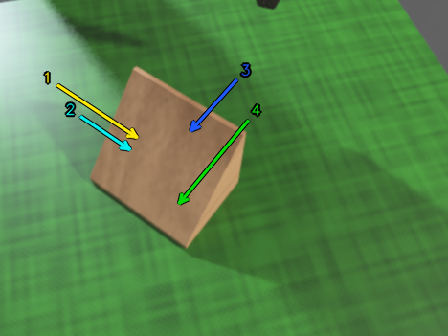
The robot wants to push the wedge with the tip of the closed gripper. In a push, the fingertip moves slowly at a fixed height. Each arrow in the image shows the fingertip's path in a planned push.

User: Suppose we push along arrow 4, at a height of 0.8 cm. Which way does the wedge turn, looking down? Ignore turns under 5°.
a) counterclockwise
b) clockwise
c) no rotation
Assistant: b

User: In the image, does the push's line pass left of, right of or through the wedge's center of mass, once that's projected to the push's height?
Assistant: Right of it

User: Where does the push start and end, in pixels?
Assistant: From (247, 120) to (179, 202)
